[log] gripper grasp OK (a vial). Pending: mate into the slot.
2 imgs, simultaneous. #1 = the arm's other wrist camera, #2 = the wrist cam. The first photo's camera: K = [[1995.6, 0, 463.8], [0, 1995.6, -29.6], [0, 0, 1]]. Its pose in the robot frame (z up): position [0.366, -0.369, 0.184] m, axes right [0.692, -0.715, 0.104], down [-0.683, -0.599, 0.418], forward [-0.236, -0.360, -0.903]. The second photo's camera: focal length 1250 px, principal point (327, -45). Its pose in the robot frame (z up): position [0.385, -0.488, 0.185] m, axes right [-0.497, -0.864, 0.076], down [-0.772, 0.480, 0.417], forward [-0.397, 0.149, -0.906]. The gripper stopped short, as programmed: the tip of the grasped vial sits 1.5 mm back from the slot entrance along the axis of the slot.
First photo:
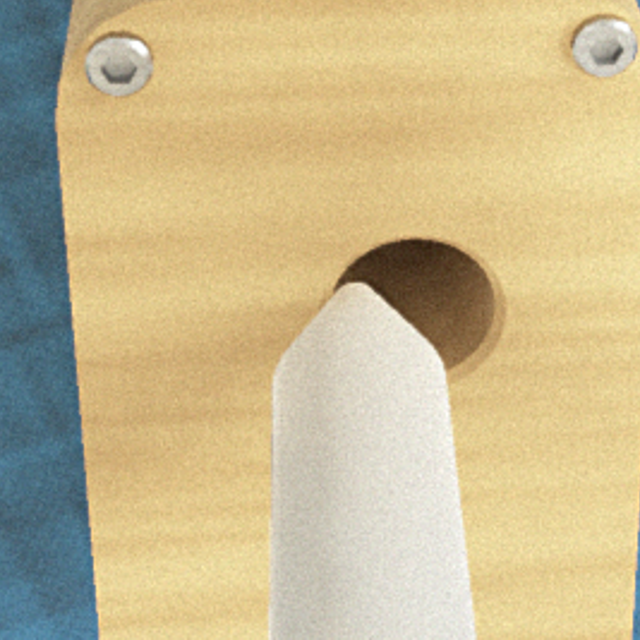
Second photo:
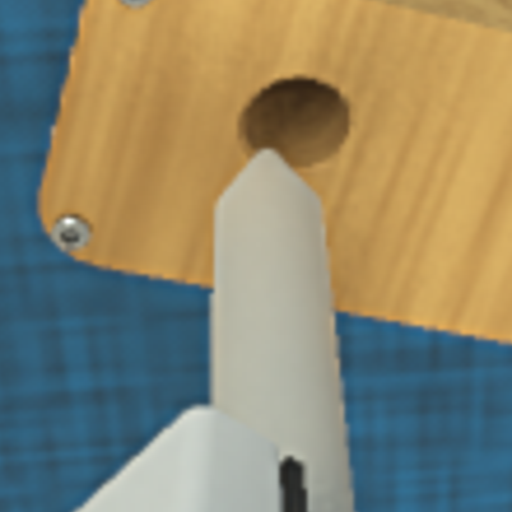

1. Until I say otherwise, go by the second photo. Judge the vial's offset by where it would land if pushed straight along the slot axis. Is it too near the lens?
No
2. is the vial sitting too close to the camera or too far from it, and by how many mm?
too far from the camera, 3.8 mm
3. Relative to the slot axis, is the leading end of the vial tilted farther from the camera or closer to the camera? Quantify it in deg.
1.4° closer
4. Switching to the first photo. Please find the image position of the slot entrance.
(412, 316)
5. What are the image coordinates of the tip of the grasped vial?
(354, 299)
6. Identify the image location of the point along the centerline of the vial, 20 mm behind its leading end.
(362, 447)
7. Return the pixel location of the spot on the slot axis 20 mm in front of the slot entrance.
(433, 461)
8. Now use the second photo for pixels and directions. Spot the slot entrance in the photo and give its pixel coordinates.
(297, 127)
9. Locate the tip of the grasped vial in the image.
(266, 159)
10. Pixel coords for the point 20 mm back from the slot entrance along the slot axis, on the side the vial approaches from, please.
(306, 215)
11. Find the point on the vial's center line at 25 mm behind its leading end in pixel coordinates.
(271, 282)
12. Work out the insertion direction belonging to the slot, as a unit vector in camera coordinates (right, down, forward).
[-0.08, -0.42, 0.91]
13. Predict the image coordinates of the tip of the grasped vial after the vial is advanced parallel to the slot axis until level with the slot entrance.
(266, 153)
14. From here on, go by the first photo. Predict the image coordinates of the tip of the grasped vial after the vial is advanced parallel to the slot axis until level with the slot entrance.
(353, 289)
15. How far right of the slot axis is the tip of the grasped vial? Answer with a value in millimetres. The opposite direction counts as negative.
-4.8
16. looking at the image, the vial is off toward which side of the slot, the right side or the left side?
the left side
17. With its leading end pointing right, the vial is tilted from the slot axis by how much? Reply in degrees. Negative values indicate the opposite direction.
1.5
